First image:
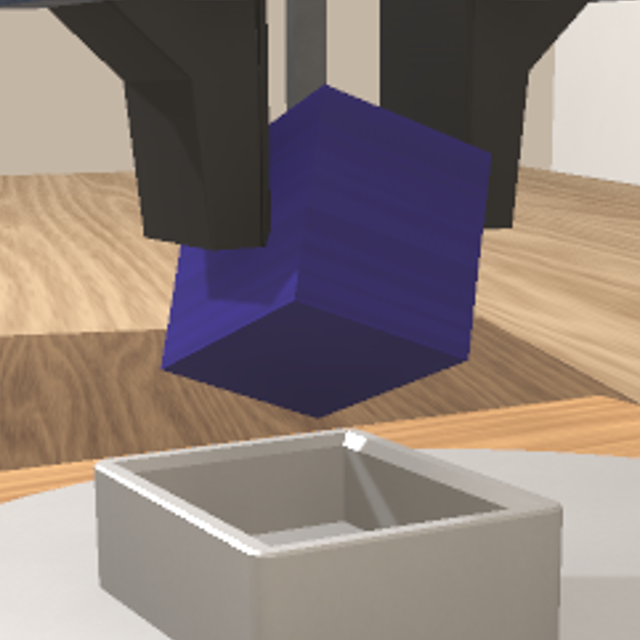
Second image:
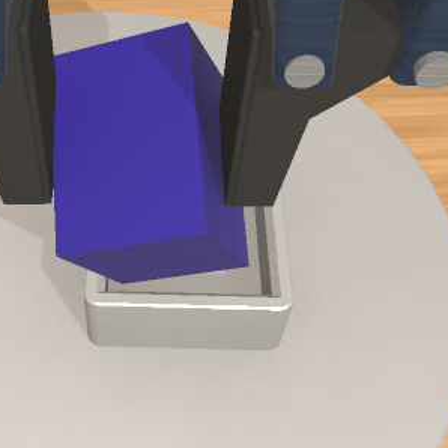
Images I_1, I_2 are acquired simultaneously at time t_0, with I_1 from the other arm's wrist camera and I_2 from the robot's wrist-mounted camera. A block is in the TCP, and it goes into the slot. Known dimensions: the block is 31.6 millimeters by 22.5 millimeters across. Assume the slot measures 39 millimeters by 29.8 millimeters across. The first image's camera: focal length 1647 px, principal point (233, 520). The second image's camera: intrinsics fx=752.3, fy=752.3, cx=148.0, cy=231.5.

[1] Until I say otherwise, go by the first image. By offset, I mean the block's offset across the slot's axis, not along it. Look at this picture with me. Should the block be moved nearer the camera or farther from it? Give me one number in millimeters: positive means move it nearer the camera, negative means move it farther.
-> +6.7 mm
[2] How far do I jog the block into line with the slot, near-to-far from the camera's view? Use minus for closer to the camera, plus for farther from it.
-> -6.7 mm
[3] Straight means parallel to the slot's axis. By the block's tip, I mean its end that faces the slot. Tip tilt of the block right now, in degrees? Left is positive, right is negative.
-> +7.8°
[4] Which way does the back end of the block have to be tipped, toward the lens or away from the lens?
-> Toward the lens
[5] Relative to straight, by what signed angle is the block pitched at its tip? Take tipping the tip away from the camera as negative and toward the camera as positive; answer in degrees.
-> +30.1°
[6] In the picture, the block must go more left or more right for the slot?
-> More right
